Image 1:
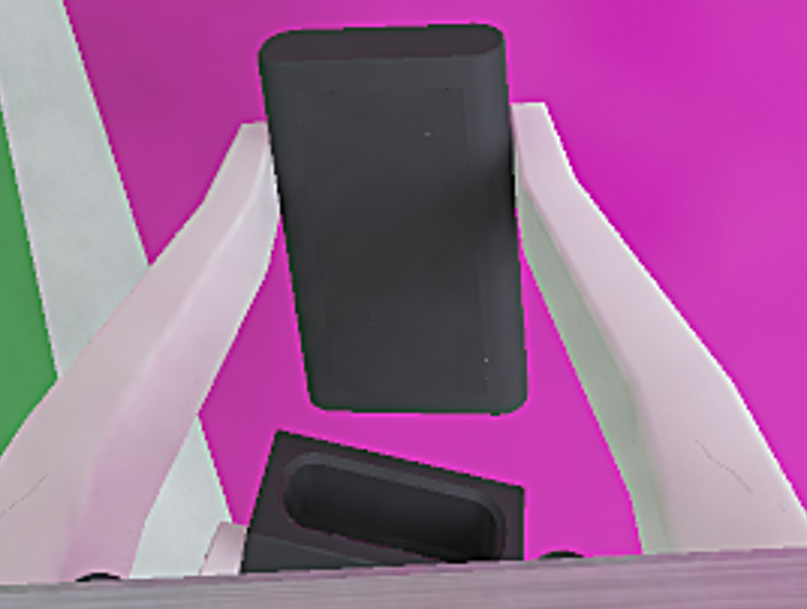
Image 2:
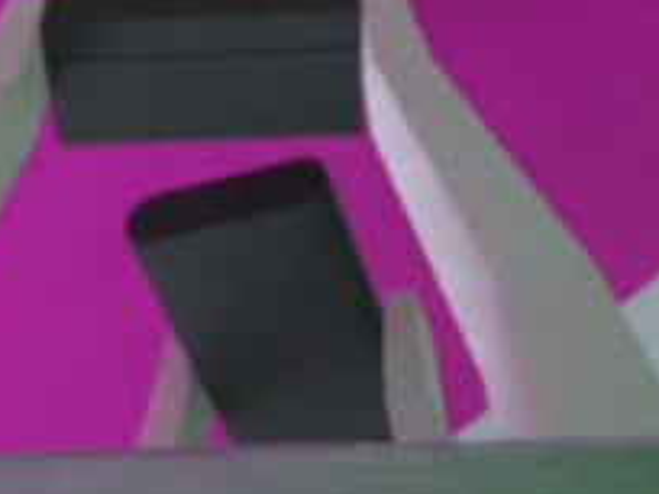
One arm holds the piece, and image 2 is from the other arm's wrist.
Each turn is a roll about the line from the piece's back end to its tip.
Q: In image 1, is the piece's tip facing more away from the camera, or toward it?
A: away
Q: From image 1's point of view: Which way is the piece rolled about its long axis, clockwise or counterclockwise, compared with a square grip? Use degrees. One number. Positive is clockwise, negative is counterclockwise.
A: 6
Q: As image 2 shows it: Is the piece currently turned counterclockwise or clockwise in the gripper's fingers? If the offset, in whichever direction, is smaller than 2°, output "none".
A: counterclockwise
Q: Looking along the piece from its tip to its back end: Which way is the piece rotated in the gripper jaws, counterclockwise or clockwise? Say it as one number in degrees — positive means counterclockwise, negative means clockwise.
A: 6
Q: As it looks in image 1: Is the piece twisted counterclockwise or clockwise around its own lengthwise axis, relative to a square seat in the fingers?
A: clockwise
